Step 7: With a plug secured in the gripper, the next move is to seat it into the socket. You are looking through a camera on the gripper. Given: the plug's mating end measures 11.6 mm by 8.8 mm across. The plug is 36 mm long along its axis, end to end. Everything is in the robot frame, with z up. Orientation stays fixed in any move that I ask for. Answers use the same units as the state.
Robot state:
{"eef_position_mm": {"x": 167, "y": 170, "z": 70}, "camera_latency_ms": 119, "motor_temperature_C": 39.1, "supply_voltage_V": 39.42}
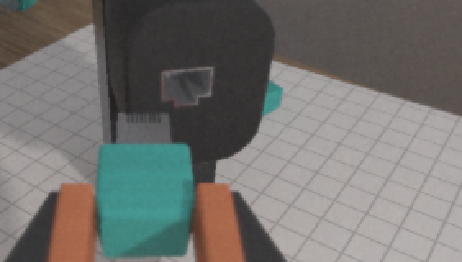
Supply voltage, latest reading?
39.42 V
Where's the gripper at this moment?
{"x": 167, "y": 170, "z": 70}
